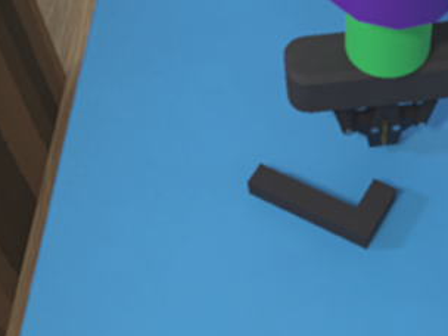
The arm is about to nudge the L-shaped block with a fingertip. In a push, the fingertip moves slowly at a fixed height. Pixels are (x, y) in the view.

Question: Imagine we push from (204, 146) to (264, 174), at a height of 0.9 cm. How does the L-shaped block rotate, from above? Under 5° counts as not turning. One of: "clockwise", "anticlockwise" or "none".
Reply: none

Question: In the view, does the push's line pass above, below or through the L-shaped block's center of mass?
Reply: Through it

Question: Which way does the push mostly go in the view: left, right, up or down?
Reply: right
